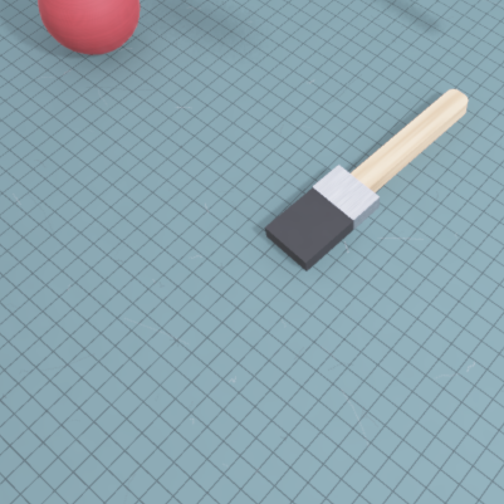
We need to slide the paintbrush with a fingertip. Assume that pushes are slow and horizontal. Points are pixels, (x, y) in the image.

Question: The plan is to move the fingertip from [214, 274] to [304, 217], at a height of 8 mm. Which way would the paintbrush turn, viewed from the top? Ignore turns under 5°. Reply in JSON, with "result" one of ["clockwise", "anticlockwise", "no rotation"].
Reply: {"result": "no rotation"}
